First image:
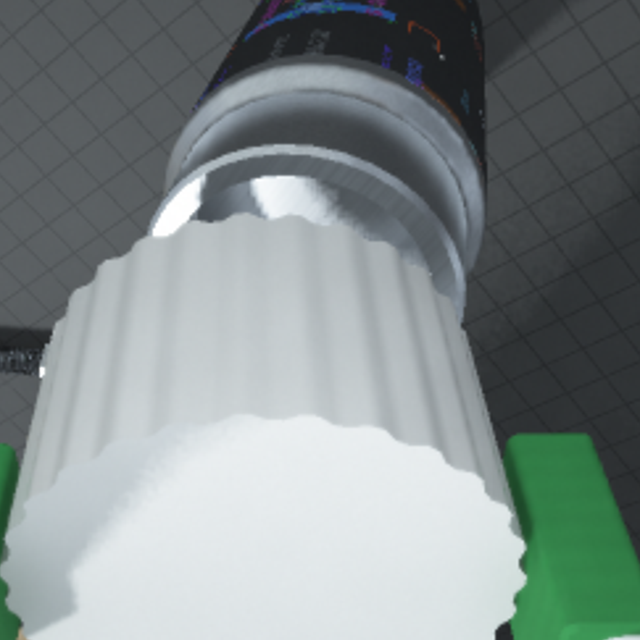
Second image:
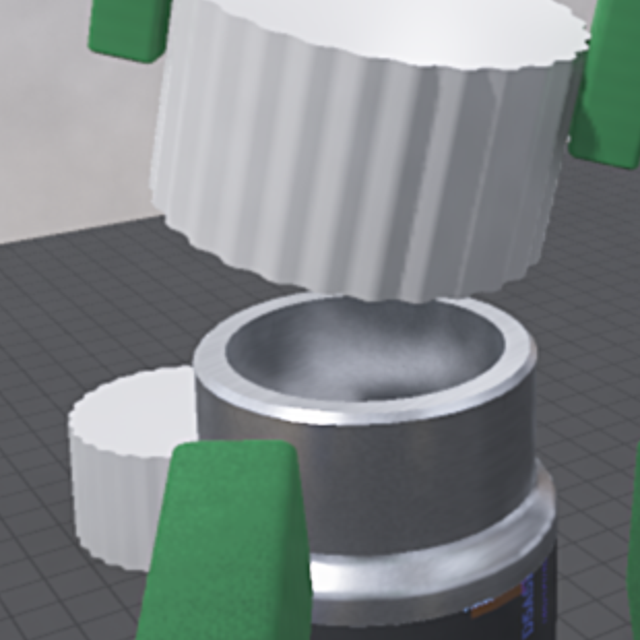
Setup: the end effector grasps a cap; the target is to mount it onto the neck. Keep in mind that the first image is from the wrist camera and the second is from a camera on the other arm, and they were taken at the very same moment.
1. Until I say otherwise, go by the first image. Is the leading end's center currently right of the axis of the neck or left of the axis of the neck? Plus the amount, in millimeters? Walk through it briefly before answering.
Leading end at [258, 382], neck at [297, 294]
Gap along the axis ≈ 18.6 mm
Pushed straight on, it lands at [284, 294]
Its miss has a component of 12.3 px left
Scale that way ≈ 7.38 px/mm
Offset = 12.3 / 7.38 = 1.7 mm
=> Left, 1.7 mm

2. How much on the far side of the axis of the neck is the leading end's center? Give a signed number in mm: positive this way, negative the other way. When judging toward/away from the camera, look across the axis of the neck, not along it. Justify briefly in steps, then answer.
The first image: leading end at [258, 382], neck at [297, 294]
The second image: leading end at [348, 205], neck at [365, 343]
Let g be the gap along the axis, d the offset away from the first image's camera, and s the offset to the right in the first image
s ≈ -1.7 mm
In the first image it looks 11.4 mm out along the axis: 0.59 g + 0.81 d + 0.01 s = 11.4
In the second image it looks 17.3 mm out along the axis: 0.93 g - 0.35 d - 0.14 s = 17.3
Solving: g = 18.6 mm, d = 0.6 mm
=> +0.6

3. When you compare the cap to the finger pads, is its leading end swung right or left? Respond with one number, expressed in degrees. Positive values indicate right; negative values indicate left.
0

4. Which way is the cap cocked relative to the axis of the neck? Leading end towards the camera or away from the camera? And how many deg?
Towards, 3°

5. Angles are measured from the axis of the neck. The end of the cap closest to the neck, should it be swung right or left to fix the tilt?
It should be swung right.

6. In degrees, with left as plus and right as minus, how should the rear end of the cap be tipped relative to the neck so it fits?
+13°
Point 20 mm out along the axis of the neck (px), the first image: [270, 389]
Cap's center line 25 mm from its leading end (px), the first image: [262, 564]
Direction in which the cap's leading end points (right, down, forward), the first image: [0.00, -0.59, 0.81]
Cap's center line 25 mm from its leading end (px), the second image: [382, 19]
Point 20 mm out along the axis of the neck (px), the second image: [362, 195]
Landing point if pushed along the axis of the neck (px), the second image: [352, 343]
